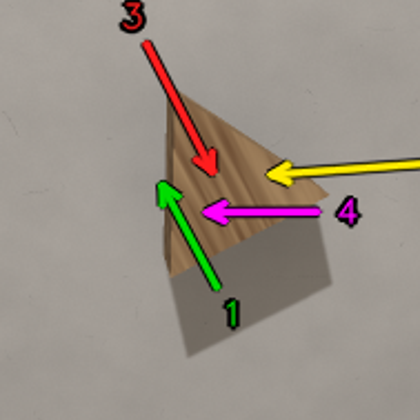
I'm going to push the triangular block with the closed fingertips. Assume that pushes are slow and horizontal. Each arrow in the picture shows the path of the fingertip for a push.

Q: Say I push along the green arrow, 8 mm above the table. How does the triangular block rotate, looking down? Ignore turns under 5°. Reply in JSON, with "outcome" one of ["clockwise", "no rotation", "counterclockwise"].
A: {"outcome": "clockwise"}
